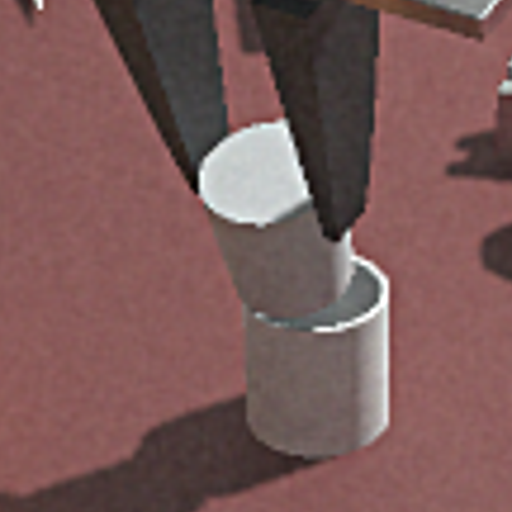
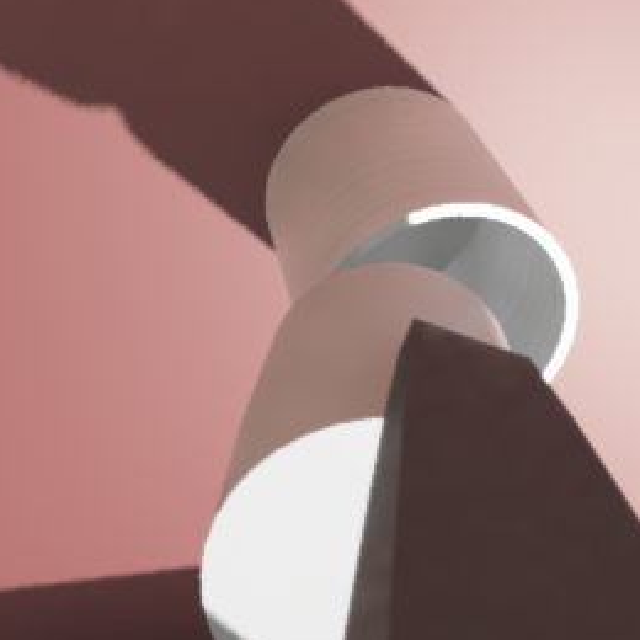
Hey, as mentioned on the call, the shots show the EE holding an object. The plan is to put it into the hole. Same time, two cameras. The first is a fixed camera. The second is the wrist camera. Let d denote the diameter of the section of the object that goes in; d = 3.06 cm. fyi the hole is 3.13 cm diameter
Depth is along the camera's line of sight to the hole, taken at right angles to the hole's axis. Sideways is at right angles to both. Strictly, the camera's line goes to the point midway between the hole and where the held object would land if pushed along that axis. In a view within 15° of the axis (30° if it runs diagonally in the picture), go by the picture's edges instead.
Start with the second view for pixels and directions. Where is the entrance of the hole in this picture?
[446, 329]
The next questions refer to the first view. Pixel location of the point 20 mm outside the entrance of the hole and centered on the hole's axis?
[313, 216]
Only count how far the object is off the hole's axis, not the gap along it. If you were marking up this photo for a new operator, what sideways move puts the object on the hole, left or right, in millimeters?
Right, 4.9 mm
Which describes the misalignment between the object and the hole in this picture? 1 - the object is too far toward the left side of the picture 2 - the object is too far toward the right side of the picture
1
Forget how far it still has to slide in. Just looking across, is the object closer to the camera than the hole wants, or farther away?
closer
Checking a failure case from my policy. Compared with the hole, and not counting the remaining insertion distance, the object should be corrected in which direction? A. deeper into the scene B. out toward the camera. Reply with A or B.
A
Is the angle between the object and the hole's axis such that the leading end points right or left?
Right
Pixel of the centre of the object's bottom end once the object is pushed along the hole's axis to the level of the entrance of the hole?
[294, 311]
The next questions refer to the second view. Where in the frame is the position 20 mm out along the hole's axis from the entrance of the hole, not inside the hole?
[499, 440]
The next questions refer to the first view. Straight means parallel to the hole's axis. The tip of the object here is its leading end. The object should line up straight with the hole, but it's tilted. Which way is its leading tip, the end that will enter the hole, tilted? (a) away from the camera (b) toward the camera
a
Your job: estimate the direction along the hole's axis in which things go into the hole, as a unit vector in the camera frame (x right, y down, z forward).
[0.03, 0.79, 0.61]
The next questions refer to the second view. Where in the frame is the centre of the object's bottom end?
[389, 372]
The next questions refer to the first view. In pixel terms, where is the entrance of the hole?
[315, 290]
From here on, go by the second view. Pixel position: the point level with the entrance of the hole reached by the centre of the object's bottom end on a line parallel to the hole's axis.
[369, 321]
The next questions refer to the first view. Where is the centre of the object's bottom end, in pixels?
[293, 275]
